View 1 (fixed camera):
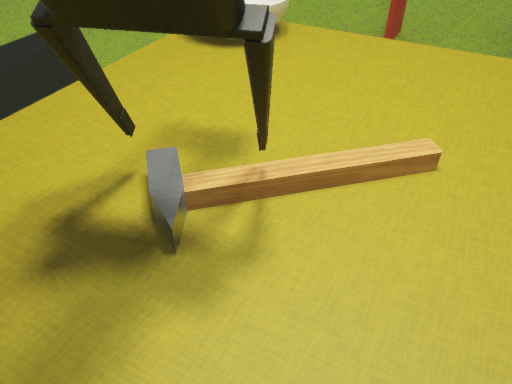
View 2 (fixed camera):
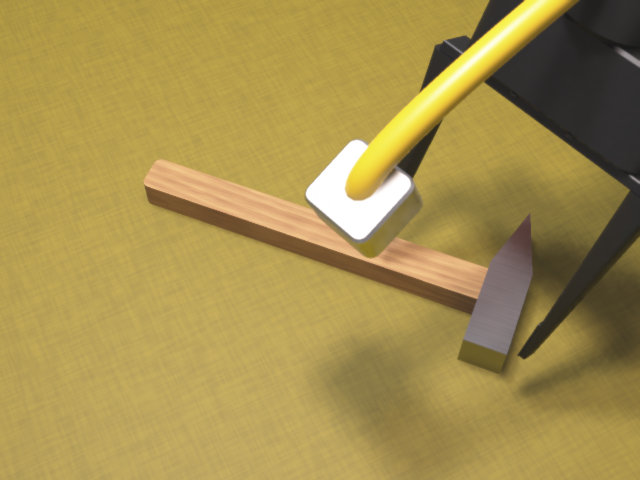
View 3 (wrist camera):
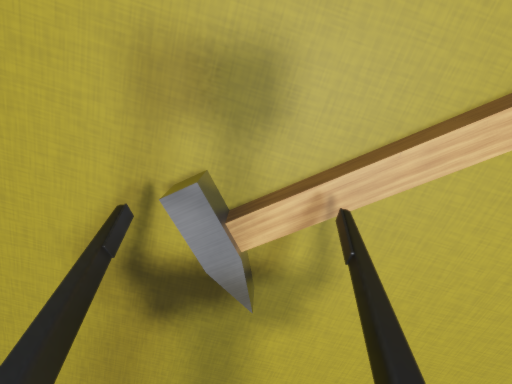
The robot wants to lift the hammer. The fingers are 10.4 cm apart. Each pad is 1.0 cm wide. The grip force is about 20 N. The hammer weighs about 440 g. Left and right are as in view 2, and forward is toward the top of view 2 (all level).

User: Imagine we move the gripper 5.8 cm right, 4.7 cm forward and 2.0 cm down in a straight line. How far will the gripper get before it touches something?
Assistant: All the way
